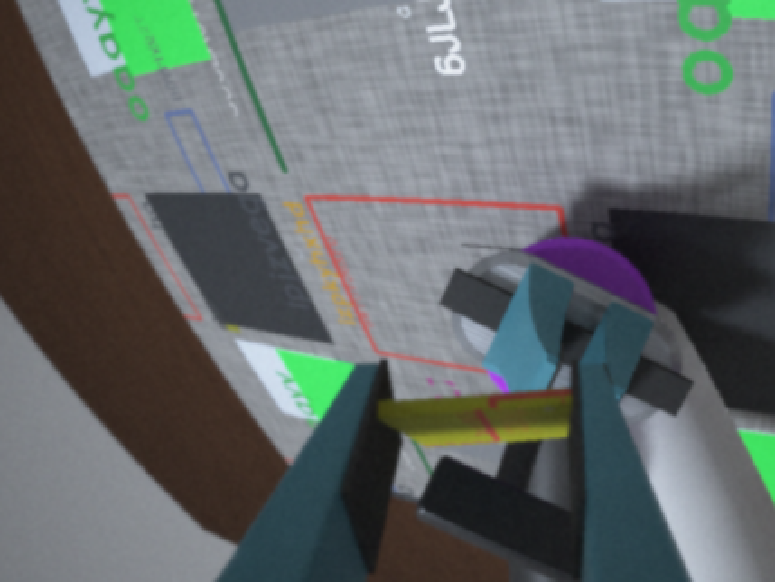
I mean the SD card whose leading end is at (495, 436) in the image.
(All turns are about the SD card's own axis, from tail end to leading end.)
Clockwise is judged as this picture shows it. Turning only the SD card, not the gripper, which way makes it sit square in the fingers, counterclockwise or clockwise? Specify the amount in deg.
5° clockwise
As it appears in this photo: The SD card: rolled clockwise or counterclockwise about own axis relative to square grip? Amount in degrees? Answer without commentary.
5° counterclockwise
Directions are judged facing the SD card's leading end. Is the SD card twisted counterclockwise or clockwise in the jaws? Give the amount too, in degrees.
5° clockwise
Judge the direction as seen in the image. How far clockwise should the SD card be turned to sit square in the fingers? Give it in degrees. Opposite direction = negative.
5
